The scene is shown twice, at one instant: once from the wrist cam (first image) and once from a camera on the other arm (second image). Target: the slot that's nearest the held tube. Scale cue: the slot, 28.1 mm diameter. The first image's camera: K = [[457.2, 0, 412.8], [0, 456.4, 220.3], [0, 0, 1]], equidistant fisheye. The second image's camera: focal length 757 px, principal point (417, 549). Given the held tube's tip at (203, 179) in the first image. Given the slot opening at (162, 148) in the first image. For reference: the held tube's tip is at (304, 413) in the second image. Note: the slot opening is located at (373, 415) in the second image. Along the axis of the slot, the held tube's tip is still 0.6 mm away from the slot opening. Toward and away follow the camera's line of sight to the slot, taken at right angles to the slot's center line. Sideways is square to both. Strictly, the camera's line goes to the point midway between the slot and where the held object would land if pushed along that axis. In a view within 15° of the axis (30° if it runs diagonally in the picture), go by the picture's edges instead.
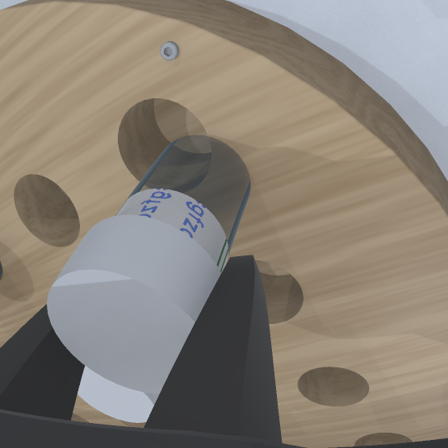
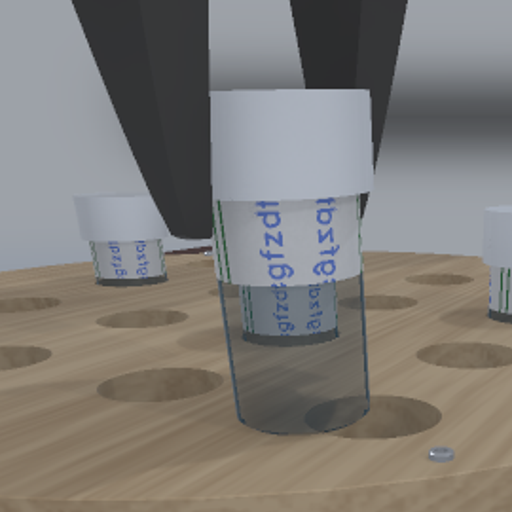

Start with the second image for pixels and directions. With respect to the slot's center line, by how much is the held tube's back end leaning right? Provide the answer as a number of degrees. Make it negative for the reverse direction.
-1

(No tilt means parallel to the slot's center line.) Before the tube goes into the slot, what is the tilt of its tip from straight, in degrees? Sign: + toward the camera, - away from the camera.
-2°

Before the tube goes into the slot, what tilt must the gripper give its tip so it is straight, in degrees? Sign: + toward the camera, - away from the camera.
+2°

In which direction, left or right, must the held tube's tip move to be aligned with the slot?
right

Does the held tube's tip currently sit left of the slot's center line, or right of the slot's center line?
left

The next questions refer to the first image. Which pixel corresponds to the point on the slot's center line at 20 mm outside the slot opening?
(130, 187)

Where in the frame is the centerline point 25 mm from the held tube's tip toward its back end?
(173, 235)

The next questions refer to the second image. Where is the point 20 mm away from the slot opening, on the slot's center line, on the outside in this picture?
(370, 314)

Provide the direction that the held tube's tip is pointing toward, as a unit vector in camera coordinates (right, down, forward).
[0.02, 0.86, 0.50]

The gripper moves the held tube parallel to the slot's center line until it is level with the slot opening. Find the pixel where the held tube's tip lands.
(304, 416)

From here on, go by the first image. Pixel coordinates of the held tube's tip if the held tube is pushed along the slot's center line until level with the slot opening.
(204, 178)
